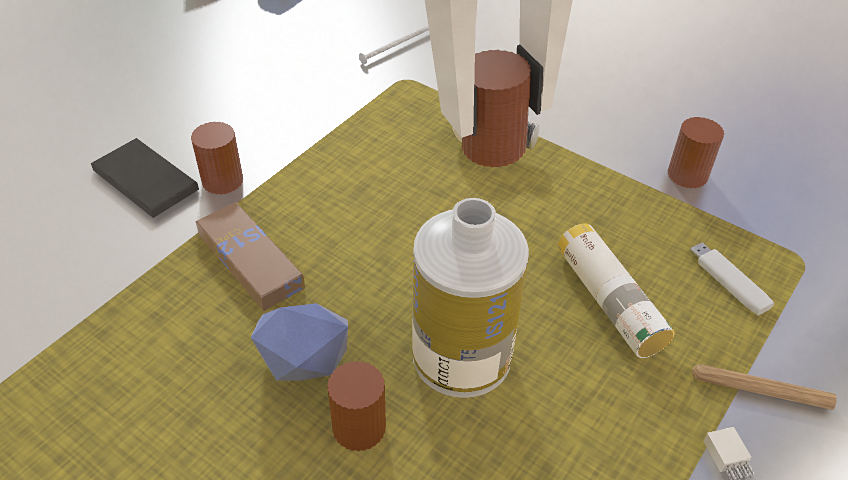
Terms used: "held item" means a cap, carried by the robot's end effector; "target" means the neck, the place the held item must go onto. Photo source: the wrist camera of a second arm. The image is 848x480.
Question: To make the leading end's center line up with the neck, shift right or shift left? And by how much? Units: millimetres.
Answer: Left, 4 mm
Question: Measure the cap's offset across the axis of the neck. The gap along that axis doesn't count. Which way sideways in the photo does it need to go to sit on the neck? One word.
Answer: left
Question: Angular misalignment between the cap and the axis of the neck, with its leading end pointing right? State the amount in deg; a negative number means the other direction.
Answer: 4
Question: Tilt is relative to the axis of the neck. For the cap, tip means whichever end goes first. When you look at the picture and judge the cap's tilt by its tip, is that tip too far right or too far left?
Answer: The tip is too far right.
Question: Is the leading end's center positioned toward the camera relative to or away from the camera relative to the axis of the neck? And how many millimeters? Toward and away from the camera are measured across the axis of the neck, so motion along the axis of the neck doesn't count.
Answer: Away, 3 mm
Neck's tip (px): (474, 212)
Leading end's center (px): (494, 146)
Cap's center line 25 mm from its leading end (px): (495, 81)
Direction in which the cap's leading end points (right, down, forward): [0.04, 0.69, 0.72]
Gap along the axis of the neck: 27 mm
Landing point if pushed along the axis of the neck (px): (487, 207)
